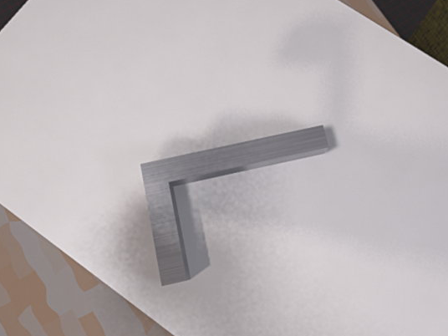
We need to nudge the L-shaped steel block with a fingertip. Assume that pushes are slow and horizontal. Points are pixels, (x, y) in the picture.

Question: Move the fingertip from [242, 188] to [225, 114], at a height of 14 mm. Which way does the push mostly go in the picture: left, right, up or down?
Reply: up

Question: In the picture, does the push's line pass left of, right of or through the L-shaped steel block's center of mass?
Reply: Right of it

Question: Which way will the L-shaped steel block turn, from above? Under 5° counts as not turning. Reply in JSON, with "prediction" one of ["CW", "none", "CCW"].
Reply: {"prediction": "CCW"}
